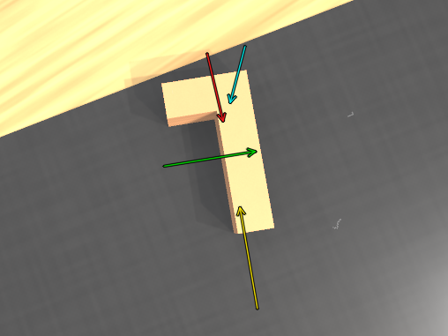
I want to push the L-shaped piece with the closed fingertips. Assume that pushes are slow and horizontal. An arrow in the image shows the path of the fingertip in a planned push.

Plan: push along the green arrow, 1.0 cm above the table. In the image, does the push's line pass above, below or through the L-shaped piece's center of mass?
Below it

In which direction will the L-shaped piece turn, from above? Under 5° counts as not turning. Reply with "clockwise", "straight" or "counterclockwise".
counterclockwise
